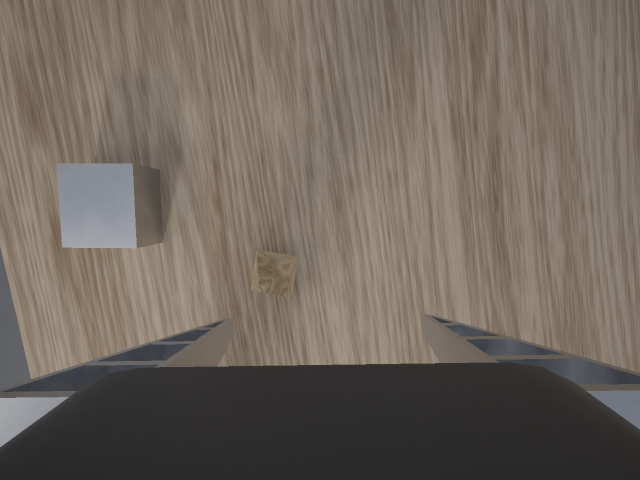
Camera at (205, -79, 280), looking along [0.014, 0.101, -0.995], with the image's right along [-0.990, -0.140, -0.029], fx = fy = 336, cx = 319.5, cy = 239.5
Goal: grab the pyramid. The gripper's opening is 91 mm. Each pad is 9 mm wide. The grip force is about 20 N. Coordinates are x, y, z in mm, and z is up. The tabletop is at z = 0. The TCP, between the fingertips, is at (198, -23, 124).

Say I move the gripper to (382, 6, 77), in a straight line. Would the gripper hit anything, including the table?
No

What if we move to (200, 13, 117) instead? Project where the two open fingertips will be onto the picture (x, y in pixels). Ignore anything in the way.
(226, 388) and (404, 385)

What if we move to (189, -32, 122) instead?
(254, 311) and (444, 307)

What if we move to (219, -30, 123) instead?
(192, 305) and (381, 301)

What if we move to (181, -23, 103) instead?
(274, 318) and (443, 315)
